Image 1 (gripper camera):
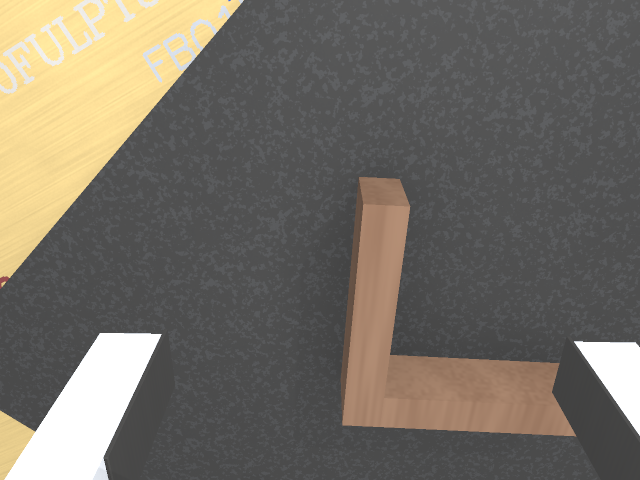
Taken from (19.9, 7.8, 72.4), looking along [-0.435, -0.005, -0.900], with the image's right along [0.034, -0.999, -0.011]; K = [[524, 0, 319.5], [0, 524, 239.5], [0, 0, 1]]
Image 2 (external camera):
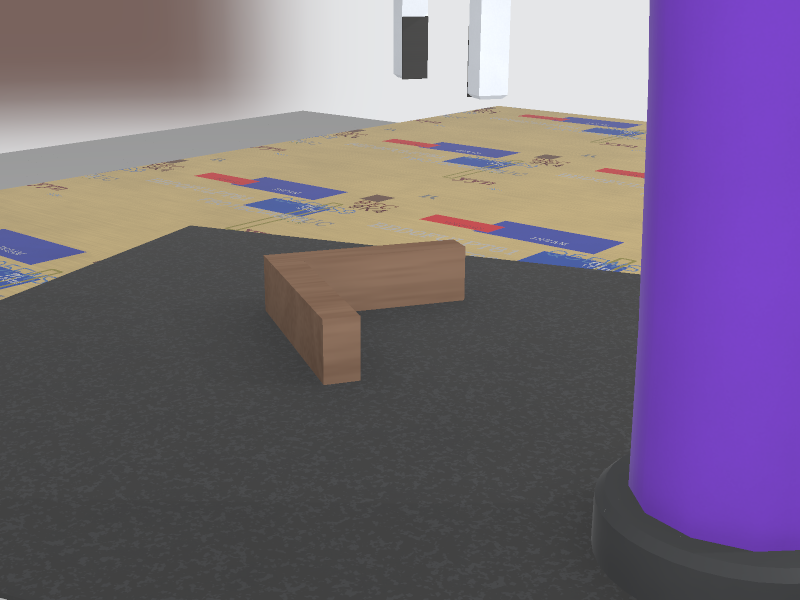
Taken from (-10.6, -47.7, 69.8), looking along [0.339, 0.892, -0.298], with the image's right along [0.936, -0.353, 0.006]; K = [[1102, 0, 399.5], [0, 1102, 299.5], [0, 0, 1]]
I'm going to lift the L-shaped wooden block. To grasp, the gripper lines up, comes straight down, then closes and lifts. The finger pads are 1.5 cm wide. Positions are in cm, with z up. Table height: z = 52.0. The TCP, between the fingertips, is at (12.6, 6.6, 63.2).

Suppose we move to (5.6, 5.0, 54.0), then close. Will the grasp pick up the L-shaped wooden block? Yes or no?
Yes

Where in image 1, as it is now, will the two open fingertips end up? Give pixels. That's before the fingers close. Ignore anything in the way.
(279, 351) and (474, 355)
